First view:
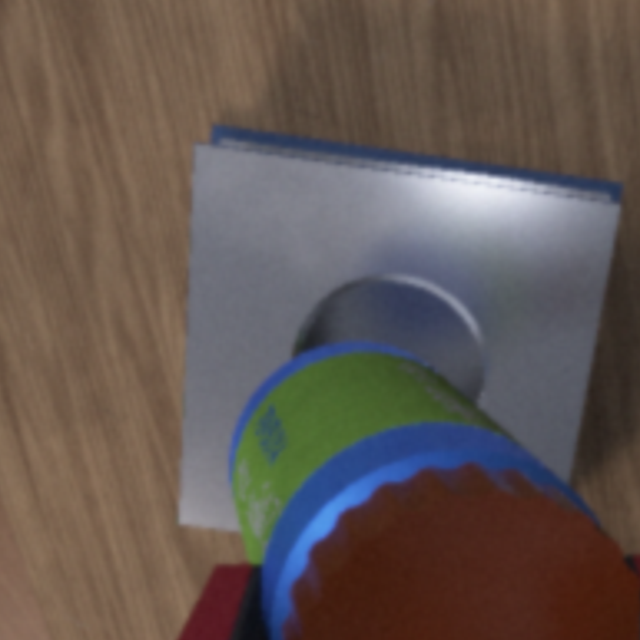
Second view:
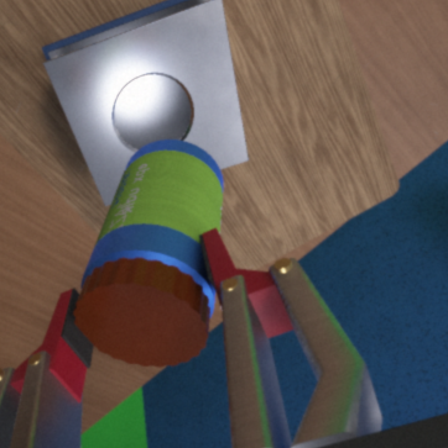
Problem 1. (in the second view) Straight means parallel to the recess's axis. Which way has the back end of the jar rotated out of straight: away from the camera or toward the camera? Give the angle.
Away from the camera, 2°
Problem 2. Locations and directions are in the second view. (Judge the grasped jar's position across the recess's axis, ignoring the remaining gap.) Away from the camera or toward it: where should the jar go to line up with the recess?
Toward it
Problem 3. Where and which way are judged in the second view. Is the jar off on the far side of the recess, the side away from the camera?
Yes
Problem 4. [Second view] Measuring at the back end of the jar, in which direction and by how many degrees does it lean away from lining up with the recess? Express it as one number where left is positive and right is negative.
+16°
